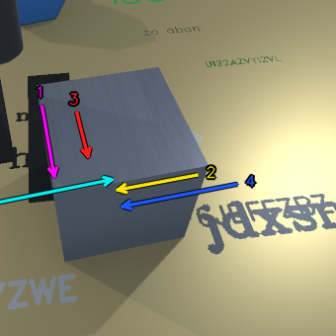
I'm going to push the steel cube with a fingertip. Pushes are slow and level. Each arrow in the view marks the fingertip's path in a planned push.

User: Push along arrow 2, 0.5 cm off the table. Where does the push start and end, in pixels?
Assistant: From (197, 174) to (117, 189)

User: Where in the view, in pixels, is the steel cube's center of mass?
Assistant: (112, 163)

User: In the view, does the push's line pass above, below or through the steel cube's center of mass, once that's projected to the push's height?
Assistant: Through it

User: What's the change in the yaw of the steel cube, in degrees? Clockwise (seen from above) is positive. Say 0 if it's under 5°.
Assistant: 0
